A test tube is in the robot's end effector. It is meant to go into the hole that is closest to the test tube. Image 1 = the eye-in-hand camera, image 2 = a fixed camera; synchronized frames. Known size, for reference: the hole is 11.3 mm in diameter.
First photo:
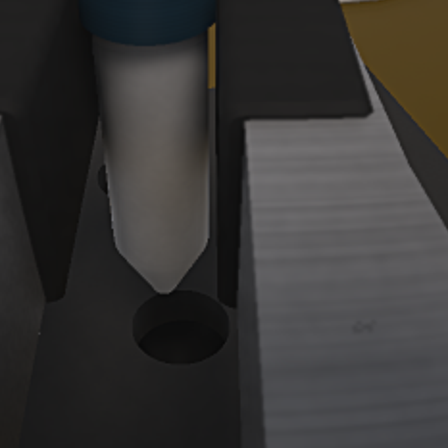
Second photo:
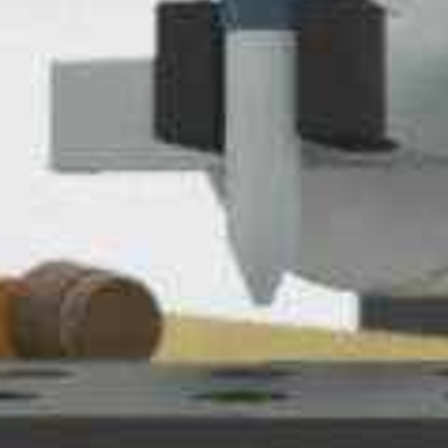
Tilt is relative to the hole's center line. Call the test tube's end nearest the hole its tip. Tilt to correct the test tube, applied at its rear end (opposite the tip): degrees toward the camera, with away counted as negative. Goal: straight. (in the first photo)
-3°

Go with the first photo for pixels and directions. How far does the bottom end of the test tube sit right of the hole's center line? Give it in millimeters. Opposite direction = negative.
-1.5

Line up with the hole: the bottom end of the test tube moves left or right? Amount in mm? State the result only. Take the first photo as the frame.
1.5 mm right
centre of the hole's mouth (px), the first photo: (180, 325)
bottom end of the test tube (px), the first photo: (164, 285)
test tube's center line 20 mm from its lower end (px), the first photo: (156, 147)
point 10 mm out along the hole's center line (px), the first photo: (178, 270)
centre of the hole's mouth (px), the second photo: (250, 374)
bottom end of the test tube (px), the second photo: (262, 307)
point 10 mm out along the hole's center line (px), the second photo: (249, 294)
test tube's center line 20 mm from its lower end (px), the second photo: (262, 147)
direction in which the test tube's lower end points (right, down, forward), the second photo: [0.00, 1.00, -0.03]
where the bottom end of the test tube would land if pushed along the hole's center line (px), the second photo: (263, 373)
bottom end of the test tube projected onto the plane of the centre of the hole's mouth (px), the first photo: (167, 330)

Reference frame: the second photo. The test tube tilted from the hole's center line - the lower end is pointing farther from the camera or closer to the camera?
closer

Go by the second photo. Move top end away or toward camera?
toward

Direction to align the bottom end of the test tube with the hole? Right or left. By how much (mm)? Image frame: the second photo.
1.6 mm left

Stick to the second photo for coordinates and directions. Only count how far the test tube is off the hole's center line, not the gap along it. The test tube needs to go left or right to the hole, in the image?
Left
